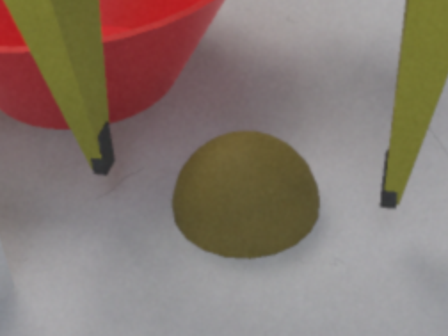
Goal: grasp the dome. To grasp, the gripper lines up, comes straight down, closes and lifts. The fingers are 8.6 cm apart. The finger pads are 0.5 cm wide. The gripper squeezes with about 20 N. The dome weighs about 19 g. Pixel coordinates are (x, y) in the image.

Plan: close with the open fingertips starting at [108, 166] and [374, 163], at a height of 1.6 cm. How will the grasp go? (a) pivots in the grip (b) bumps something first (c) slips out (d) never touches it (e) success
c
